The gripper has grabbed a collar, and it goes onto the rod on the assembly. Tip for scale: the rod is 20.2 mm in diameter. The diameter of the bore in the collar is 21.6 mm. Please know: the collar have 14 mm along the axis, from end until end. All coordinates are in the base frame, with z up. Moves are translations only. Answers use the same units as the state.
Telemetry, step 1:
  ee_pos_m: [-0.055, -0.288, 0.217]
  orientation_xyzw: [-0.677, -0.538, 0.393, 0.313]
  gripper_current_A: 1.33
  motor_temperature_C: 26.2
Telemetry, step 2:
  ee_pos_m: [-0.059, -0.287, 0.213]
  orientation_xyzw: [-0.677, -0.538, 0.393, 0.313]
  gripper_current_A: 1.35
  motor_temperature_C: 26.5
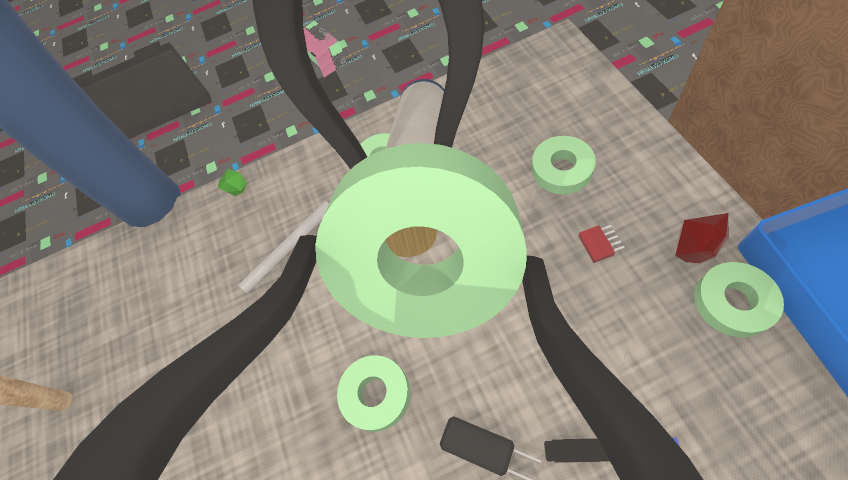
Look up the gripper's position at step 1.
[-0.055, -0.288, 0.217]

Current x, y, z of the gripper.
[-0.059, -0.287, 0.213]

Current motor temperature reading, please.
26.5 C
